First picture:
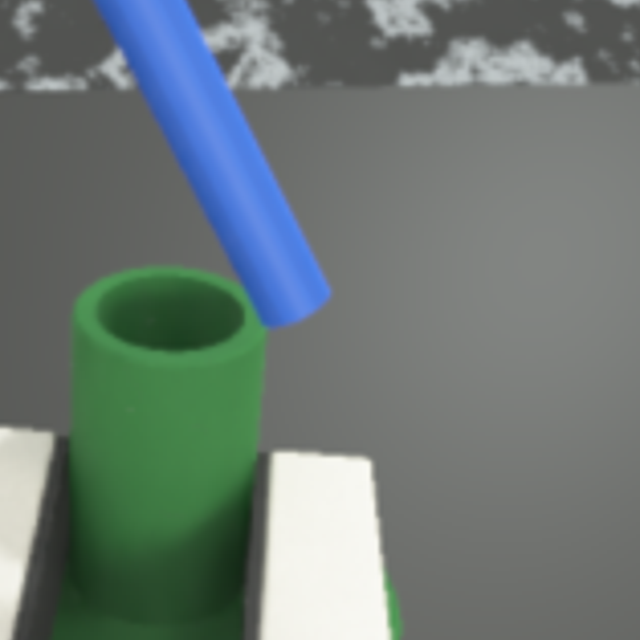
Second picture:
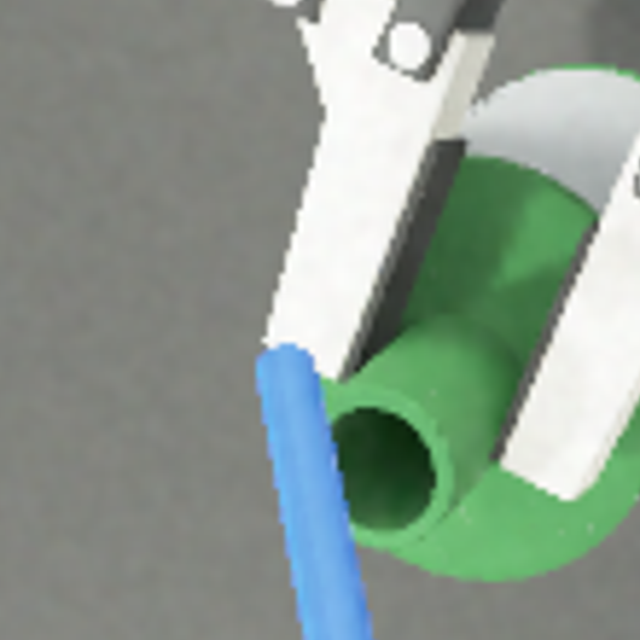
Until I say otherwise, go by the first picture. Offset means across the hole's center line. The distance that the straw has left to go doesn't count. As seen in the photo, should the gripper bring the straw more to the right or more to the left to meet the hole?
It should bring it more to the left.
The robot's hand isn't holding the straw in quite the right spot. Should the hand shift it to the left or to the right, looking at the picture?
It should shift it to the left.
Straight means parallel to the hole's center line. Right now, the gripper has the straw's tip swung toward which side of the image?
Right
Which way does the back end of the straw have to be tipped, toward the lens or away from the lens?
Toward the lens
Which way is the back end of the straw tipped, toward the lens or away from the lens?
Away from the lens
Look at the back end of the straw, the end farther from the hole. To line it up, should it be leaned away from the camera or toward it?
Toward it
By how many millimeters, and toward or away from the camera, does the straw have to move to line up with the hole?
9.0 mm away from the camera.
